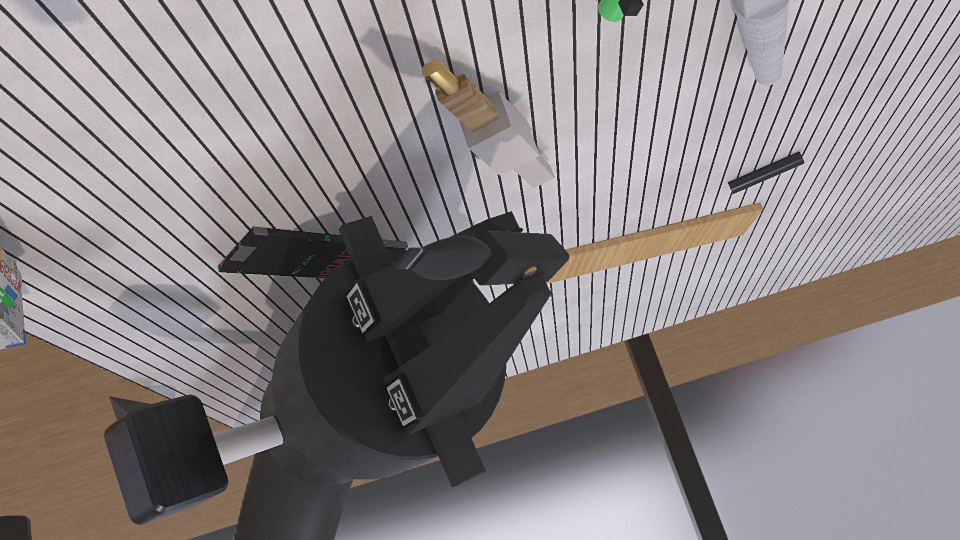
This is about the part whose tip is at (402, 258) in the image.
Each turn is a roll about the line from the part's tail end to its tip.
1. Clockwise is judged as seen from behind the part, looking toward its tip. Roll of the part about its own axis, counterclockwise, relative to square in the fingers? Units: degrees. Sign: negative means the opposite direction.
-17.3
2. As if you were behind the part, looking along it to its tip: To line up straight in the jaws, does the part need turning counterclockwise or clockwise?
counterclockwise
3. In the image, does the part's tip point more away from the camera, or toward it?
toward
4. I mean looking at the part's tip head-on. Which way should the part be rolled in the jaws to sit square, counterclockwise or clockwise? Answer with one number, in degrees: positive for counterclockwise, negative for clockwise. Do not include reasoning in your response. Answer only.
-17.3
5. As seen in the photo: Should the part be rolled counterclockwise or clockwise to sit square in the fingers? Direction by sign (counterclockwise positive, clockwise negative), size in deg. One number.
-17.3
